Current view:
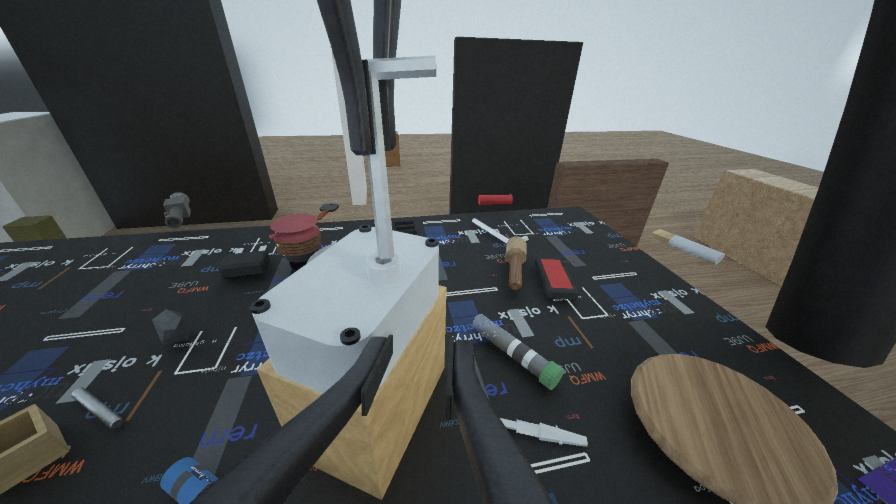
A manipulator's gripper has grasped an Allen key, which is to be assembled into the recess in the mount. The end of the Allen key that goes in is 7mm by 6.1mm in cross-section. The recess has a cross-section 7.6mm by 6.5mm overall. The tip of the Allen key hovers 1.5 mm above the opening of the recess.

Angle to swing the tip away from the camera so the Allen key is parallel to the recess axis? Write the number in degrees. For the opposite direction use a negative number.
16
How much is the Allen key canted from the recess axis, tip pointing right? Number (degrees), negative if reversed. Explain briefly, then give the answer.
Tip at (386, 257)
50 mm back along its center line: (374, 134)
If it were straight, that would be at (375, 136)
The difference has a component of 1.3 px left
At about 2.78 px/mm, that's 1.3 / 2.78 = 0.5 mm
Its top leans asin(0.5 / 50) = 1° that way, so its tip points right
Answer: 1
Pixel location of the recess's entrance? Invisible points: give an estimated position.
(382, 259)
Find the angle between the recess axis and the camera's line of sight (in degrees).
58
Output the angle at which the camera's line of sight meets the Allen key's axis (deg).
74
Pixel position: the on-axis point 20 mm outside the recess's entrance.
(378, 217)
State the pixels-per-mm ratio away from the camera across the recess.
1.2
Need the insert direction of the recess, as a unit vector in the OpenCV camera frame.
[-0.03, 0.85, 0.52]
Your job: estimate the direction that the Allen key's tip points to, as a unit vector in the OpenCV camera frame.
[0.05, 0.96, 0.26]
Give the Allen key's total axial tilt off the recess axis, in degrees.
16
